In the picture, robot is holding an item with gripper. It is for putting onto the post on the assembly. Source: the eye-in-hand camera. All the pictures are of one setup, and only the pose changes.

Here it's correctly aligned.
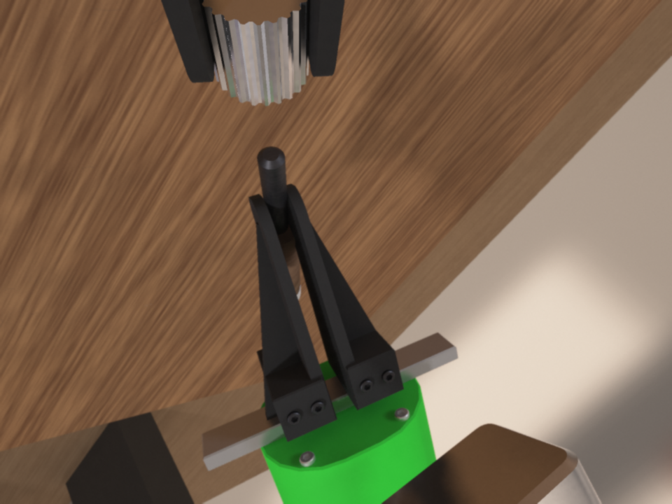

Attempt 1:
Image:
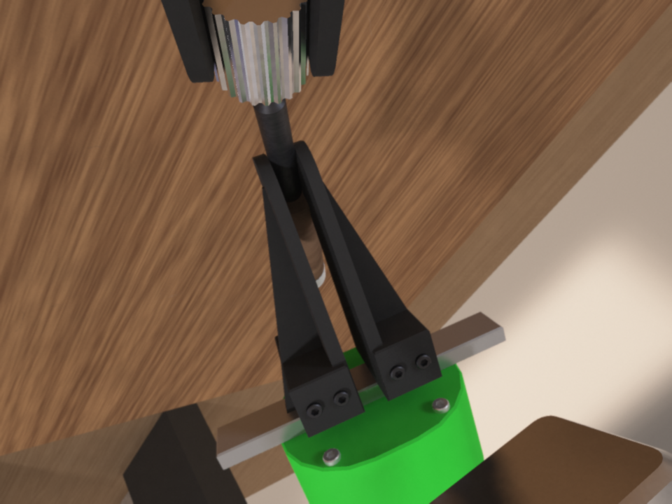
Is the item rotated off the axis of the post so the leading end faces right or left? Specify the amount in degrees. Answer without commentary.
5° left

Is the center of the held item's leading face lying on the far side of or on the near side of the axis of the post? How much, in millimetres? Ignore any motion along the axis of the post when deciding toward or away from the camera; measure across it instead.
0.0 mm

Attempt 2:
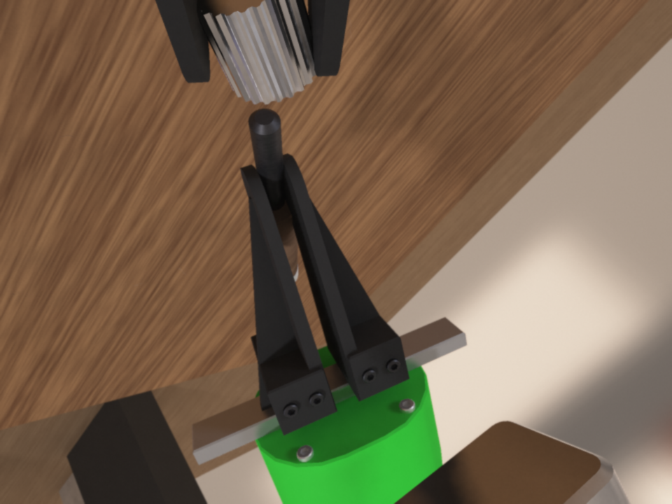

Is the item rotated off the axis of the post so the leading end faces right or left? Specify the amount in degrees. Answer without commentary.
15° right

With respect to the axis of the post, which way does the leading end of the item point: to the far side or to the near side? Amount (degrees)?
12° to the near side

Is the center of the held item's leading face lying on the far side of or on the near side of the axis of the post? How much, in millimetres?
1.5 mm to the far side

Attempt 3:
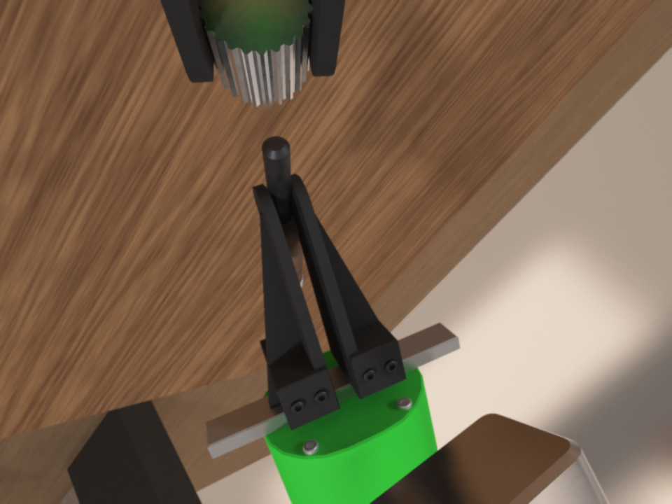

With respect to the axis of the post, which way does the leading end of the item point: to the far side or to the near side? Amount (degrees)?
14° to the far side

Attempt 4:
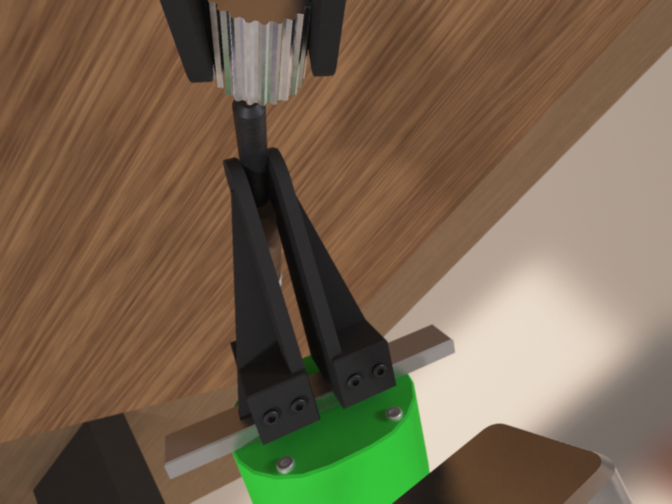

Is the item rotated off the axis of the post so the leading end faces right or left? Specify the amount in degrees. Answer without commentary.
3° left

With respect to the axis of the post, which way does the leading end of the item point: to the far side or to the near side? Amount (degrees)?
0°

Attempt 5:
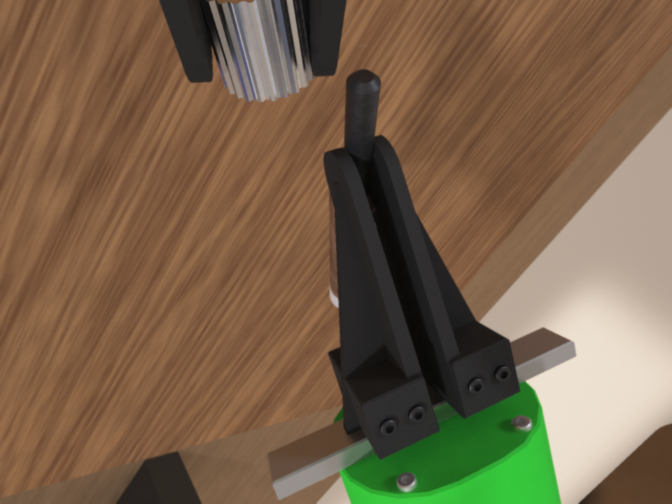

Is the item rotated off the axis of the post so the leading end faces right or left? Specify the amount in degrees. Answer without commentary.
5° right

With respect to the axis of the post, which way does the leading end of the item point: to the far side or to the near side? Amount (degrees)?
8° to the near side

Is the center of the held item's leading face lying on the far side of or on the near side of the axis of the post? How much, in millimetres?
0.7 mm to the near side

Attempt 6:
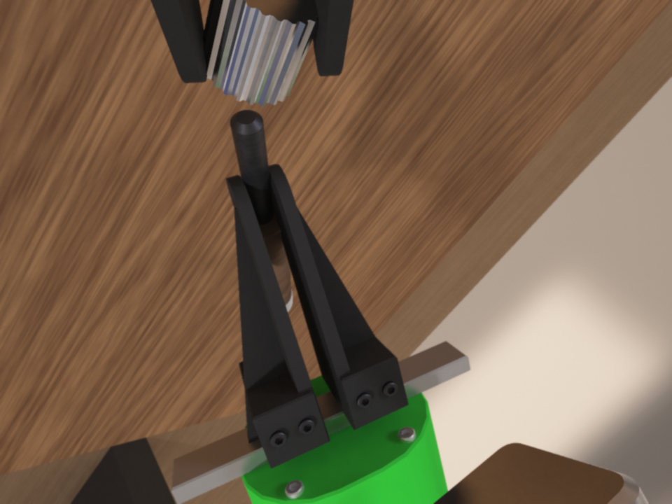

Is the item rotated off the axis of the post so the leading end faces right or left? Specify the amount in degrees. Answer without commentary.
21° left

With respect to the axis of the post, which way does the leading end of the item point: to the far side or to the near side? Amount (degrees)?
1° to the near side

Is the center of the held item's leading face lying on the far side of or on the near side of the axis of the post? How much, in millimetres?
1.6 mm to the far side

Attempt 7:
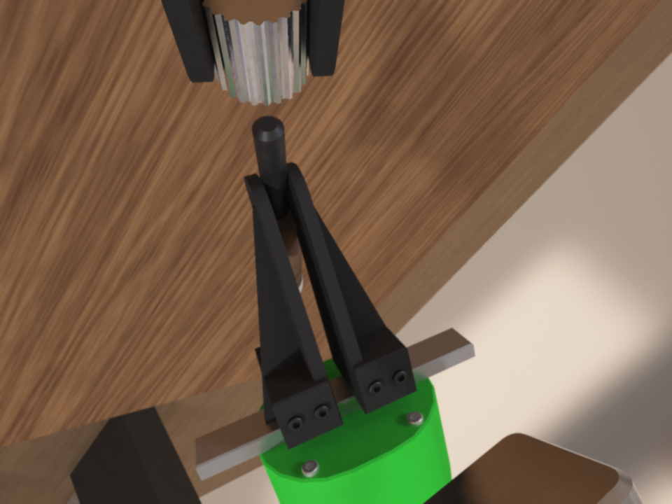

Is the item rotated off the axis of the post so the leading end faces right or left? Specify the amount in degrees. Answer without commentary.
0°

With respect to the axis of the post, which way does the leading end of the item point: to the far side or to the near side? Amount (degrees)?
1° to the near side

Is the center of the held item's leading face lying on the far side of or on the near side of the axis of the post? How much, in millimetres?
3.4 mm to the far side
